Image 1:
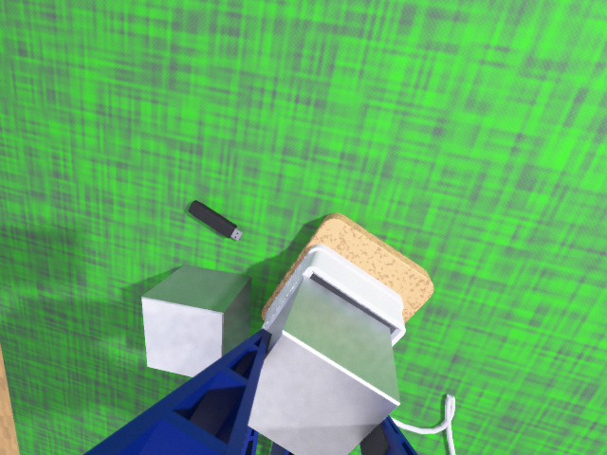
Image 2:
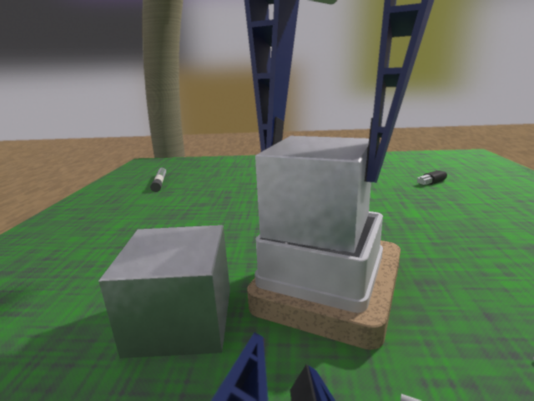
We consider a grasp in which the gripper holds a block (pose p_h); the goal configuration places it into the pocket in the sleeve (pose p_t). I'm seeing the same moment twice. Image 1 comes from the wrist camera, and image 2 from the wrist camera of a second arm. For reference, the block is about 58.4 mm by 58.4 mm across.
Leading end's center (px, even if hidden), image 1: (321,334)
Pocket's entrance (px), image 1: (326,335)
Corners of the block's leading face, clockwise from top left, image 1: (305,276), (387,327), (335,386), (261,340)
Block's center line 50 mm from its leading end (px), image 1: (307,402)
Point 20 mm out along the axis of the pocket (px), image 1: (322,358)
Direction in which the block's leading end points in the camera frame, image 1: [0.18, -0.30, 0.94]
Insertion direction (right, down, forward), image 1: [0.18, -0.30, 0.94]
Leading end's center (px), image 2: (317,225)
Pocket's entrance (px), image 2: (322,225)
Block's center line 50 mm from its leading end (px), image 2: (318,152)
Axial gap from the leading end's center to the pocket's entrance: 0.1 mm
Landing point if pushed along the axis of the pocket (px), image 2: (317,225)
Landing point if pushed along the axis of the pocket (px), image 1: (321,334)
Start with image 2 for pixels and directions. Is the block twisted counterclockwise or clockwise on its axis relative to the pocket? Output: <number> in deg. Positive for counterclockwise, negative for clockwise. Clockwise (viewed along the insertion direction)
2
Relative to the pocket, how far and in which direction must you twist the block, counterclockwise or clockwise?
Twist it 2° clockwise.
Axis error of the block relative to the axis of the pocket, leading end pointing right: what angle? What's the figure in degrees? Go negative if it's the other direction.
0
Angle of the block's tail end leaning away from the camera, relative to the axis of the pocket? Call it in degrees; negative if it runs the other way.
0
